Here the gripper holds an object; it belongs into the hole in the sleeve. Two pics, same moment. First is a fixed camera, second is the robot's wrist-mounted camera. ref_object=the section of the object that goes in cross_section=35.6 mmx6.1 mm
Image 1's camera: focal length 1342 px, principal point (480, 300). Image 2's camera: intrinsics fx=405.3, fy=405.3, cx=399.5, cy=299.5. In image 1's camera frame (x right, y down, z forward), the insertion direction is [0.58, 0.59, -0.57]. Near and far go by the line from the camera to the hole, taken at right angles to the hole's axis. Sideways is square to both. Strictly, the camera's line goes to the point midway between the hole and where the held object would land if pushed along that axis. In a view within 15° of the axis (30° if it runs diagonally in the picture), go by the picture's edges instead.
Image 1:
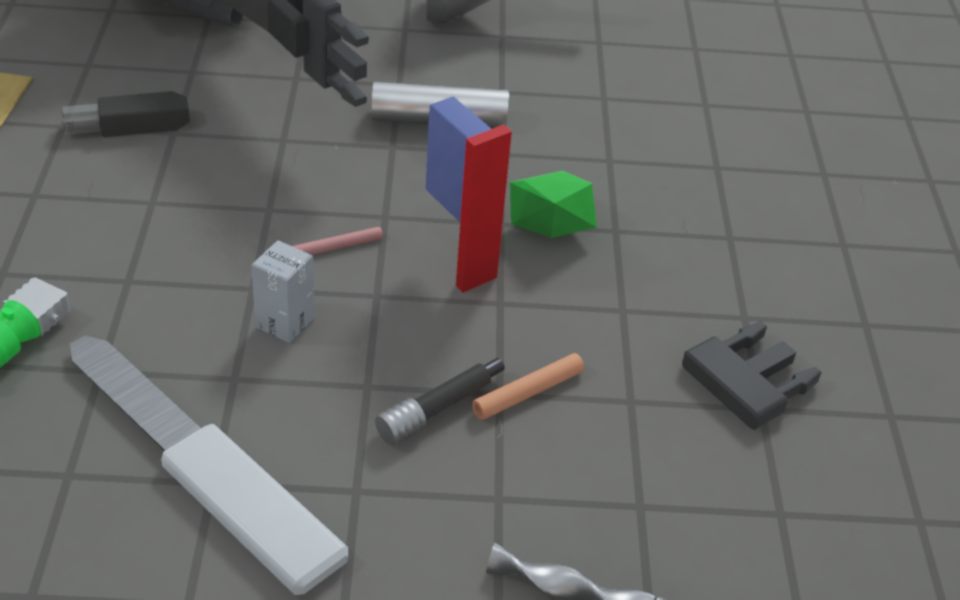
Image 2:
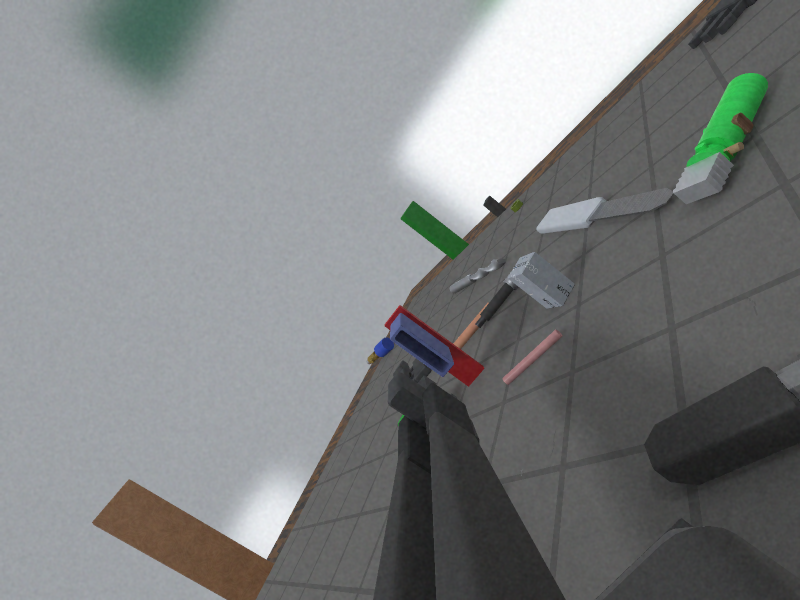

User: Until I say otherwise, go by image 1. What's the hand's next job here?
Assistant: Shift the object 4 mm away from the camera. Then slide it straight in.
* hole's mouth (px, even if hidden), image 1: (439, 143)
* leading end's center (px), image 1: (361, 72)
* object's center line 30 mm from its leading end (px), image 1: (320, 37)
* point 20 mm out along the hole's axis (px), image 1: (410, 117)
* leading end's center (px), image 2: (426, 383)
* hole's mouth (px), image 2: (422, 351)
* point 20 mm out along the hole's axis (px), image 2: (424, 364)
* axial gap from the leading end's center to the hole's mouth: 52 mm
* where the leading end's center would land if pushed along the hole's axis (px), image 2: (420, 345)
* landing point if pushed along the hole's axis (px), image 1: (433, 139)

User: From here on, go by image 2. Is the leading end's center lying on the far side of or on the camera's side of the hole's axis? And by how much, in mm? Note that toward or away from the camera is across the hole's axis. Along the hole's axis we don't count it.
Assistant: camera's side, 4 mm

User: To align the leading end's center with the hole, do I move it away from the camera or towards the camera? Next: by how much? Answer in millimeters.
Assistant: away, 4 mm
